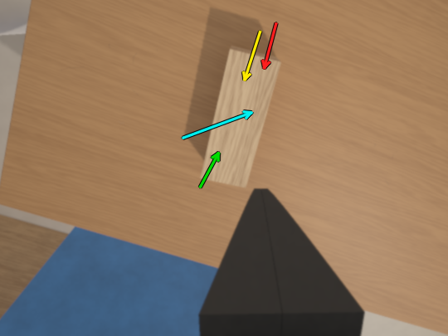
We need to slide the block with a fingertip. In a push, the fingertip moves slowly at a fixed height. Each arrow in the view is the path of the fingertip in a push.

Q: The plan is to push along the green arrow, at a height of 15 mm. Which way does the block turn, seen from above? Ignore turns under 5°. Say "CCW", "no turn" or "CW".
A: no turn
